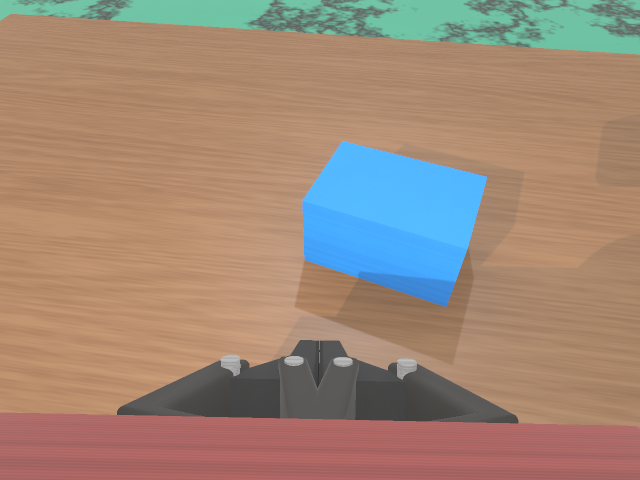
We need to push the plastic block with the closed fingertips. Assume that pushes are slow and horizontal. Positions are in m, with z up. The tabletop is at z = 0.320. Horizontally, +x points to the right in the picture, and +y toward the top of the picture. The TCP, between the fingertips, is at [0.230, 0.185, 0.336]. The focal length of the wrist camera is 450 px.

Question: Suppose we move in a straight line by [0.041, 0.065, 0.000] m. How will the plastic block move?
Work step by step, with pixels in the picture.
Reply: The push goes from [319, 374] to [424, 216].
In the picture, it goes mostly up.
The center of mass is at [392, 220].
The push's line passes right of the center of mass.
Pushing up, right of the center of mass, turns it counterclockwise.
Answer: It slides, and turns counterclockwise by about 40° (seen from above).
